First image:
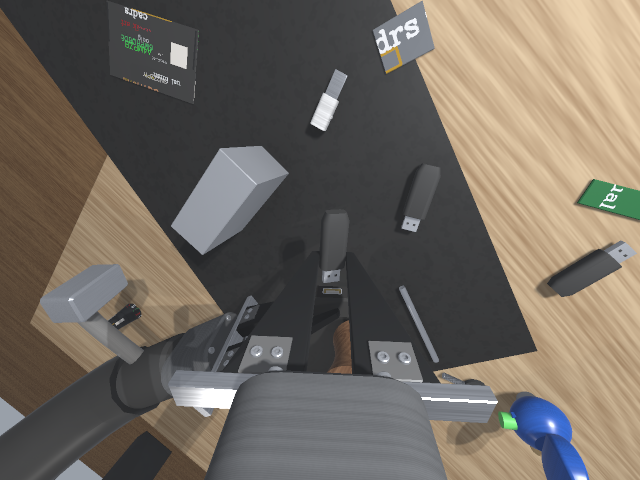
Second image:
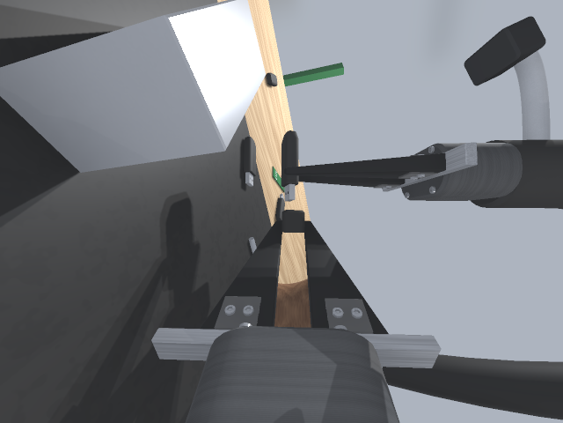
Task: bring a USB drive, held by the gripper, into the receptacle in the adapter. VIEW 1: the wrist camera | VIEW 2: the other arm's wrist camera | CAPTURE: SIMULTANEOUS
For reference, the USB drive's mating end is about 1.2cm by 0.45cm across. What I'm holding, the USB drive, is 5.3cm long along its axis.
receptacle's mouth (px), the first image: (332, 291)
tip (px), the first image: (330, 280)
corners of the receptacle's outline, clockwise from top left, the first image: (323, 288), (341, 289), (341, 293), (323, 293)
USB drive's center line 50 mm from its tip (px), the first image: (335, 216)
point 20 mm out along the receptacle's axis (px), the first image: (333, 268)
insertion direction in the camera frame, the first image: [-0.01, 0.90, 0.44]
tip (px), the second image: (289, 200)
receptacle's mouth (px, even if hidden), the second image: (292, 210)
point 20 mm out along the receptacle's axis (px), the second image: (292, 185)
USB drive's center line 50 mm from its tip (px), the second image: (289, 138)
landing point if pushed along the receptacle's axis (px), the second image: (289, 210)
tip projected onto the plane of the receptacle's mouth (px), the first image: (330, 289)
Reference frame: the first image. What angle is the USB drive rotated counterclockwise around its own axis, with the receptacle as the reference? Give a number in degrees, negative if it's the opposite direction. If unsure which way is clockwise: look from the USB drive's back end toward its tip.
20.2
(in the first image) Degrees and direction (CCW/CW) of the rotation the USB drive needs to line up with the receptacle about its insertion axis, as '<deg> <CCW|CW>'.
20.2 CW
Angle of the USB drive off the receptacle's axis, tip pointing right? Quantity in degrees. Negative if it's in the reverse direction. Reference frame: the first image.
-2.5
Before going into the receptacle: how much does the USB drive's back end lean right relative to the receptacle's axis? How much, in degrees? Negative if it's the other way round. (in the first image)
2.5
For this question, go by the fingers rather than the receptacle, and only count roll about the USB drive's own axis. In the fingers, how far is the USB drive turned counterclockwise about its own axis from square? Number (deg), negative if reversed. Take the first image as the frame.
20.2
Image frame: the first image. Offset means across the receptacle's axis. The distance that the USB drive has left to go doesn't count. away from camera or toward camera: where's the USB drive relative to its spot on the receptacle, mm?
away from camera, 2.2 mm
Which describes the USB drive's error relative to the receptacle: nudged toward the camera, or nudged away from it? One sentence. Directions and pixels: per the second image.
It's nudged toward the camera.
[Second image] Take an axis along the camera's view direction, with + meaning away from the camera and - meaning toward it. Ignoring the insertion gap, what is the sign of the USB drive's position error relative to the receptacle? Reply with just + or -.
-
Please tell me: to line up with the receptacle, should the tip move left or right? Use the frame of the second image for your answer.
right
